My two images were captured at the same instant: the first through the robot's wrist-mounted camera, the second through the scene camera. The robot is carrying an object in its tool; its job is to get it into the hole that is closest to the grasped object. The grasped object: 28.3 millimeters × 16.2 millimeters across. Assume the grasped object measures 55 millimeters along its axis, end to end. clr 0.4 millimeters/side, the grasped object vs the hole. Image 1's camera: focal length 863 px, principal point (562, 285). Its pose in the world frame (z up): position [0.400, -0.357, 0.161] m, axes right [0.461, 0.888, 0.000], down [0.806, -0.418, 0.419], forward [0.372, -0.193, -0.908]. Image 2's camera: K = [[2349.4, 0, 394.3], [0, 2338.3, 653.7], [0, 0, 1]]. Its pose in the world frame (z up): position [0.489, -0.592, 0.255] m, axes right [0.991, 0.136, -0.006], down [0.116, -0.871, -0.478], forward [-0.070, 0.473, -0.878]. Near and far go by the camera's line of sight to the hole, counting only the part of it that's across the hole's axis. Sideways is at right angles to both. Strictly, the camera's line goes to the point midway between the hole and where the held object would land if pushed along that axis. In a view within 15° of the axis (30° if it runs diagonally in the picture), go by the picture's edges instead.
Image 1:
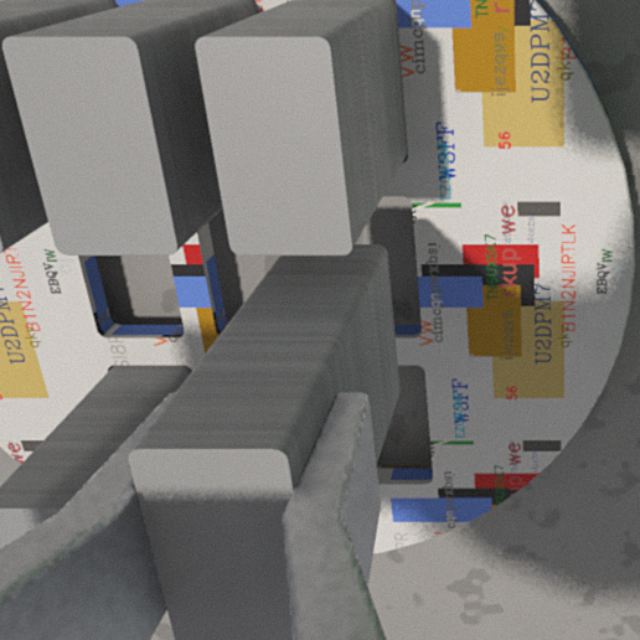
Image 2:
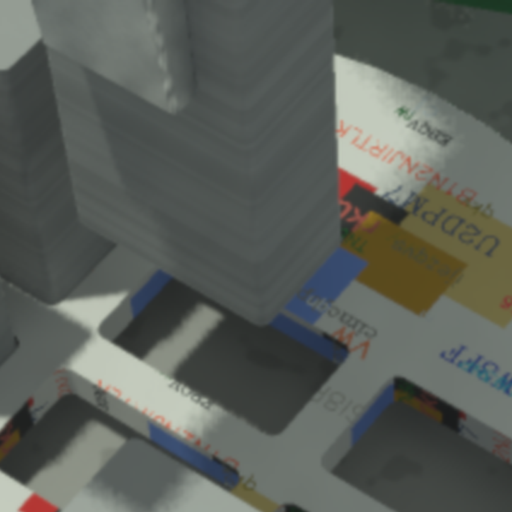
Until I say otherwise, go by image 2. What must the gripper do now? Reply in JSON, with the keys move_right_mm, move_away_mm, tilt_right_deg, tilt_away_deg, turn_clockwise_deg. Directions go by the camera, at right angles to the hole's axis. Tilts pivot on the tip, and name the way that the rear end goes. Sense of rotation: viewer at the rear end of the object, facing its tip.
{"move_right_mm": 0.1, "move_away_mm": -0.1, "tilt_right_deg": 0, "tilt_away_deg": 0, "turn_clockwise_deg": 0}
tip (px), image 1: (344, 323)
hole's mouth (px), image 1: (372, 269)
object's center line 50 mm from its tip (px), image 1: (243, 528)
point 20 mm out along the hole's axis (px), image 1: (348, 317)
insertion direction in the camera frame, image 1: [0.00, -0.42, 0.91]
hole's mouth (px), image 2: (223, 340)
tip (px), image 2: (209, 229)
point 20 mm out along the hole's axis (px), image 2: (211, 241)
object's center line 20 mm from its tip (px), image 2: (196, 115)
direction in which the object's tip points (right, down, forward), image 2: [0.00, 0.48, 0.88]
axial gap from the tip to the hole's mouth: 22 mm
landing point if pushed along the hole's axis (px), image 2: (222, 340)
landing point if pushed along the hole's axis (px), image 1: (371, 269)
